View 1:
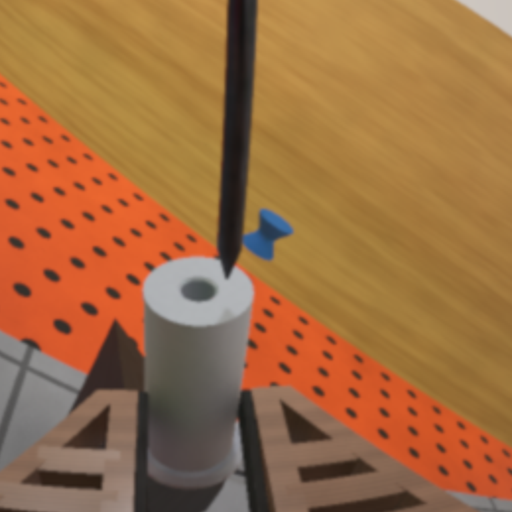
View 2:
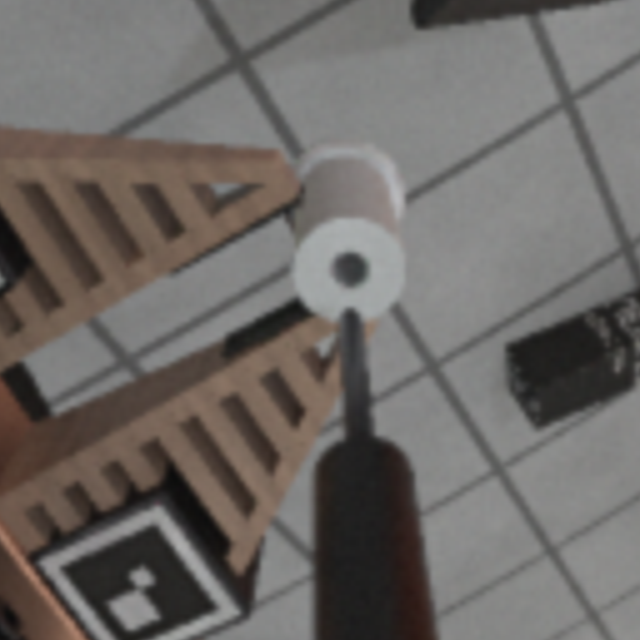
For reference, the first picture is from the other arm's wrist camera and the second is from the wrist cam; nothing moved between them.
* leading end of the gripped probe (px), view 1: (226, 278)
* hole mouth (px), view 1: (198, 288)
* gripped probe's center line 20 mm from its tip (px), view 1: (240, 53)
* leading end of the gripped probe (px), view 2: (349, 308)
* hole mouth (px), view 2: (349, 271)
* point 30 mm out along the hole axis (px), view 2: (361, 405)
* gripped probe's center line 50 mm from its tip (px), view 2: (373, 607)
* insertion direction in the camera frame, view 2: [0.00, -0.11, 0.99]
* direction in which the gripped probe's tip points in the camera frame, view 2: [0.00, -0.11, 0.99]
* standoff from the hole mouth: 2 mm
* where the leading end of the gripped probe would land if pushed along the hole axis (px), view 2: (349, 299)
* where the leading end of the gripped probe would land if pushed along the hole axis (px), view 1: (225, 298)
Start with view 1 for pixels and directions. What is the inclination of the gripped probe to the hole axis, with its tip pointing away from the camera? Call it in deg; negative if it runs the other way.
0
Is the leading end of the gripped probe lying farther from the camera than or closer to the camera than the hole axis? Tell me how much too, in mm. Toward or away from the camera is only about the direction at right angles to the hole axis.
closer, 1 mm
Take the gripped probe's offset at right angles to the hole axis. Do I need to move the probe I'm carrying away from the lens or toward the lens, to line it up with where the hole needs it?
I need to move it away from the lens.
